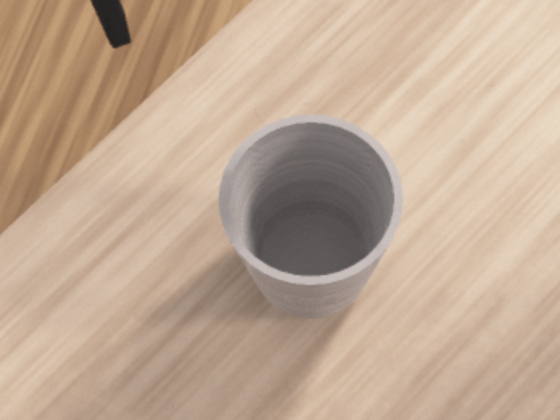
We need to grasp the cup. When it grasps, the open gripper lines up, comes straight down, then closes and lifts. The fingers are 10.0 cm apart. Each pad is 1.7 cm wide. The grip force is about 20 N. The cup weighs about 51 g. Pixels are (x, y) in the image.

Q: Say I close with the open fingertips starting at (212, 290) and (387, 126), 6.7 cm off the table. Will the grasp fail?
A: No.
